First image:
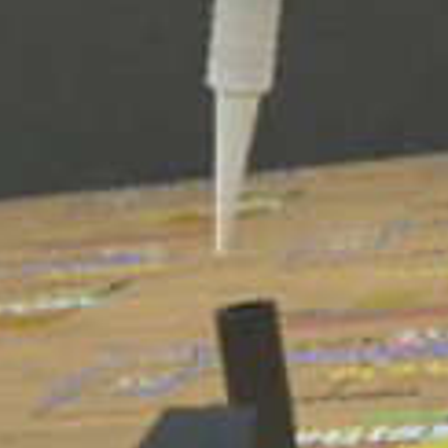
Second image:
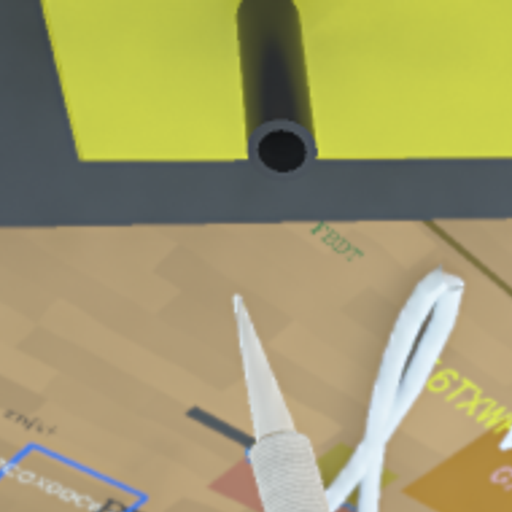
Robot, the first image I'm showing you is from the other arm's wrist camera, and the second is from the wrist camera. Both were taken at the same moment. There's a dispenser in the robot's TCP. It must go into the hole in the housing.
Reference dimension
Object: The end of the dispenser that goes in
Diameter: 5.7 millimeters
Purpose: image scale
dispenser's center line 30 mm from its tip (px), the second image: (292, 491)
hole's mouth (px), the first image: (245, 307)
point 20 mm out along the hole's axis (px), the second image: (293, 254)
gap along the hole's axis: 10.9 mm
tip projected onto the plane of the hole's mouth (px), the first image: (233, 333)
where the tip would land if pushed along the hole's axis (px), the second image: (233, 244)
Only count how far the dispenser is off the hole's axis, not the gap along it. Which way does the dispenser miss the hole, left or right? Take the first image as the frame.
left
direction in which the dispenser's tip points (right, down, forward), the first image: [-0.11, 0.97, 0.22]
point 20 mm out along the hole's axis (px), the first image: (223, 170)
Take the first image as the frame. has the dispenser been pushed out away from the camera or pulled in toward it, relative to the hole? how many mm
pulled in toward the camera, 16.7 mm
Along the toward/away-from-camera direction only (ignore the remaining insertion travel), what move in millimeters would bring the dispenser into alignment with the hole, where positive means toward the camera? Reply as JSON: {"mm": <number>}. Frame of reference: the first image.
{"mm": -16.7}
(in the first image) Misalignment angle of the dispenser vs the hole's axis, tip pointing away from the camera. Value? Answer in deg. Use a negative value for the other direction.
10
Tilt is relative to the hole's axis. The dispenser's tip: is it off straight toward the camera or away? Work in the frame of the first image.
Away, by 10°.
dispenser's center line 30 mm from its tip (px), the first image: (244, 36)
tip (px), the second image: (236, 297)
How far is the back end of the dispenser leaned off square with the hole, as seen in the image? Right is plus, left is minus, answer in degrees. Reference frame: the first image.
14°
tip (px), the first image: (221, 253)
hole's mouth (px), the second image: (282, 151)
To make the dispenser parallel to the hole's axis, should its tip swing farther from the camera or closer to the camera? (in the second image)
farther
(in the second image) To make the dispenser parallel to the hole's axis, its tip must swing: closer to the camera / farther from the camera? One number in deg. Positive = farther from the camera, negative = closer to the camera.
14
